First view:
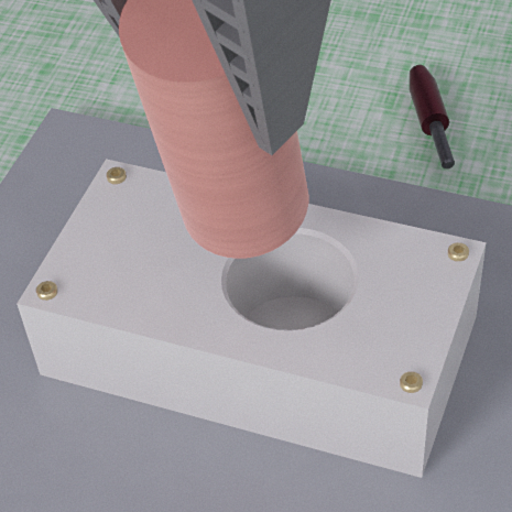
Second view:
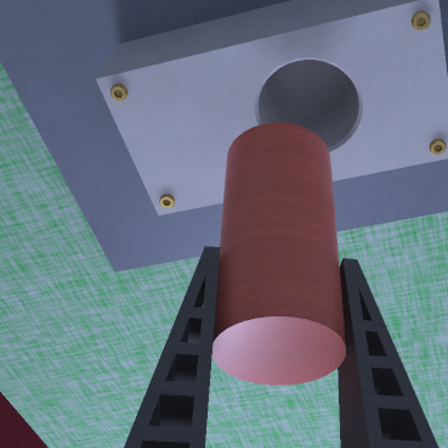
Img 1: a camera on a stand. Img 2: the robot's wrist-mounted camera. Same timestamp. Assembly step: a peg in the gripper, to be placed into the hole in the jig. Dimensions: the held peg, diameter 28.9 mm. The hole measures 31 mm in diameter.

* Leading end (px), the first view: (244, 203)
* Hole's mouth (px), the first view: (289, 277)
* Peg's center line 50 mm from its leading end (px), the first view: (205, 53)
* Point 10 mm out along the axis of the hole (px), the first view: (288, 248)
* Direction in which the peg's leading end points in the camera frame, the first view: [0.13, 0.42, 0.90]
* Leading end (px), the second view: (278, 162)
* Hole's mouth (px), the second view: (308, 109)
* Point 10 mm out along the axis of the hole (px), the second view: (308, 124)
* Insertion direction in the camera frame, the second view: [0.04, -0.59, 0.81]
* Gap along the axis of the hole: 24.2 mm
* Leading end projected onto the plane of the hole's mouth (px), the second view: (281, 121)
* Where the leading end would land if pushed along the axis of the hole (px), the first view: (251, 275)
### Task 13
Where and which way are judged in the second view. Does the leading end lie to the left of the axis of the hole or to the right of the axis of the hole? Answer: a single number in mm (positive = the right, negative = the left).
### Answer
-8.1
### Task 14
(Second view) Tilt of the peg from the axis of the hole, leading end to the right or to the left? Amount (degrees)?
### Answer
Left, 2°
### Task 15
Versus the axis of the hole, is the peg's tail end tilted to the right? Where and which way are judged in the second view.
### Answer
Yes
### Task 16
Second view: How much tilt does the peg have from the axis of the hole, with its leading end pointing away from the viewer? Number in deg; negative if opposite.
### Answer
-12
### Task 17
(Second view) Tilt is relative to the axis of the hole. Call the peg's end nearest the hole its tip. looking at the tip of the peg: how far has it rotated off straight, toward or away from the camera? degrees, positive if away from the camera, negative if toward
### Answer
-12°
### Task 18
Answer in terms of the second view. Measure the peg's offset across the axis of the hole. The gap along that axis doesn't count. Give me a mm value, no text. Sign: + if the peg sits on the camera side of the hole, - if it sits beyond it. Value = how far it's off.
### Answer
-4.5
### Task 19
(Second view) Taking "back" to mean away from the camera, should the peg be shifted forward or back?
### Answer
forward
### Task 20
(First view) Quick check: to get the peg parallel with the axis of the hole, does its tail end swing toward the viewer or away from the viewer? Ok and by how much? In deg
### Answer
Away, 11°
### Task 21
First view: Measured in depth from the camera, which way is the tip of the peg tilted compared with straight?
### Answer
Away from the camera
